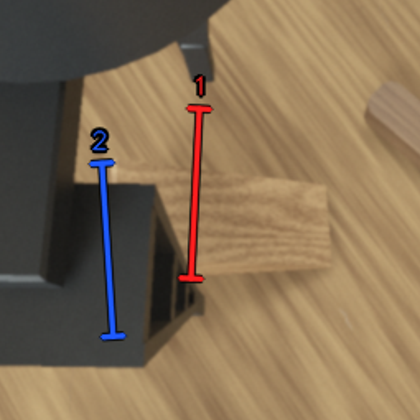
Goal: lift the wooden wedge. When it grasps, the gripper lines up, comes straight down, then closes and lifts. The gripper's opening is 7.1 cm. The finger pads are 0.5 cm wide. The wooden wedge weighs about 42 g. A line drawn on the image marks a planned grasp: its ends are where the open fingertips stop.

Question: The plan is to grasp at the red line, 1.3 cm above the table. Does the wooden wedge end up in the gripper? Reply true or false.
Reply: true
